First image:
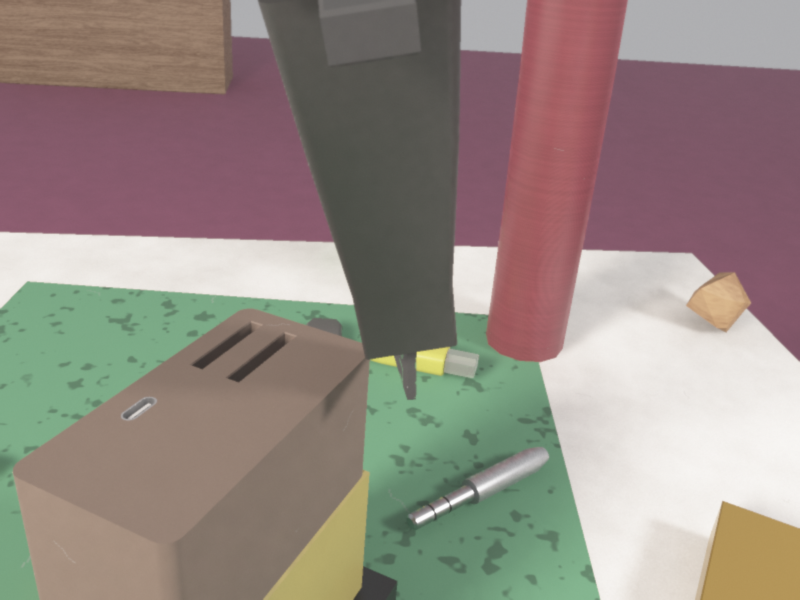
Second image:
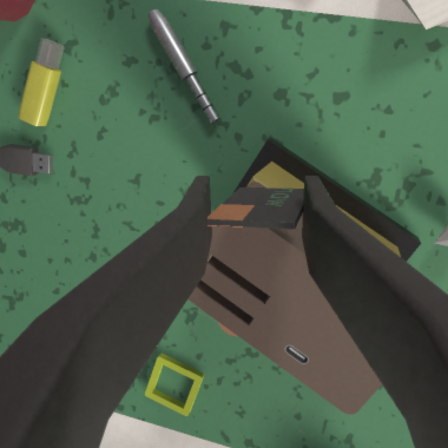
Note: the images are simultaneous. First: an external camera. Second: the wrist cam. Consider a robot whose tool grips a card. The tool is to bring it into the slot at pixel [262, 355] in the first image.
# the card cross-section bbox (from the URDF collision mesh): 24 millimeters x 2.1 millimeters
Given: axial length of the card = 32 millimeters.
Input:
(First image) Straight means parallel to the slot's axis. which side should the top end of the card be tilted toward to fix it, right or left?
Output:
right

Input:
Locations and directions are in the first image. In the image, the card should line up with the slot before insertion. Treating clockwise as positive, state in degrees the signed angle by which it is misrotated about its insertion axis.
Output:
-34.7°

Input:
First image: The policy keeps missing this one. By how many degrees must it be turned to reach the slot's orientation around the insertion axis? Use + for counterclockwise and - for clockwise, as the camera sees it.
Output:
-34.7°

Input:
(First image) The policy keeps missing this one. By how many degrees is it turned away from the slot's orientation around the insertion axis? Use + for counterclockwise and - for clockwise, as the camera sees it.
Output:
34.7°

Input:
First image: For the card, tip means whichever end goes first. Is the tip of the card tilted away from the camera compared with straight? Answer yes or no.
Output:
no

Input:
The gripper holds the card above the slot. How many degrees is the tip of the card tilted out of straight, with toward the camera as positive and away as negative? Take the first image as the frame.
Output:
+2.2°

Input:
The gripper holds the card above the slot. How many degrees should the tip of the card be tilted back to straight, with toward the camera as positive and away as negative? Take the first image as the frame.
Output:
-2.2°

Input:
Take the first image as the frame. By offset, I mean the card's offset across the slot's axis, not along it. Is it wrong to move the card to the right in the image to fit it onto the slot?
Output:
Yes

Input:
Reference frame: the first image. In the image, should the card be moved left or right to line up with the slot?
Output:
Left

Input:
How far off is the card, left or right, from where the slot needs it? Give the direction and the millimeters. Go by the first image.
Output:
34.8 mm right

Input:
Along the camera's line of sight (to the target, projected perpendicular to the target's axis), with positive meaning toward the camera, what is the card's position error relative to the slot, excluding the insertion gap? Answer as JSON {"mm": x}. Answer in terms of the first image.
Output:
{"mm": 11.5}

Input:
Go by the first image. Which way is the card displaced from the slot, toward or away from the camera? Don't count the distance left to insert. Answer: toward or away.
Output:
toward
